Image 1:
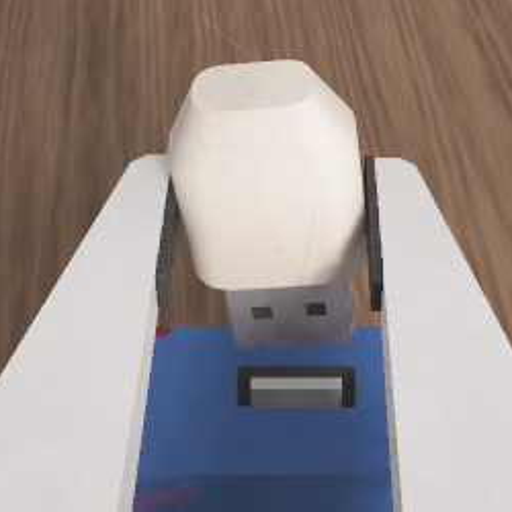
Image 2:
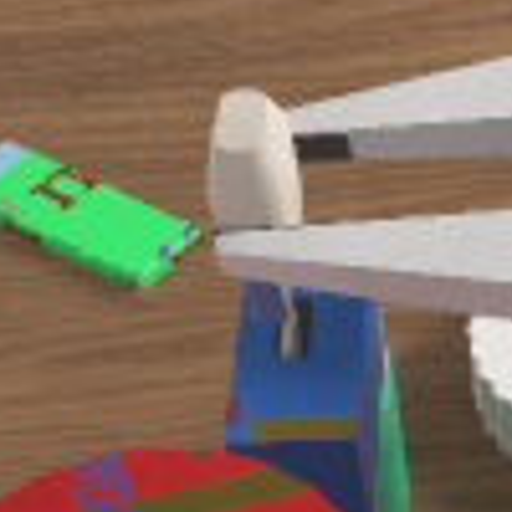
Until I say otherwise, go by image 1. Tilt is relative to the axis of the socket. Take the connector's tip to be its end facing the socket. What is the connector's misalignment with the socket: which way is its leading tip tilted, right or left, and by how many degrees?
Right, 7 degrees
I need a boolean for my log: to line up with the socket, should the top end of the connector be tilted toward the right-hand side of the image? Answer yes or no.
yes
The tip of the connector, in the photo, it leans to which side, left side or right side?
right
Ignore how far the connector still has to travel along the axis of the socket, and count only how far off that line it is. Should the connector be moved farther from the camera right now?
No
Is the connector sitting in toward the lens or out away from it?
out
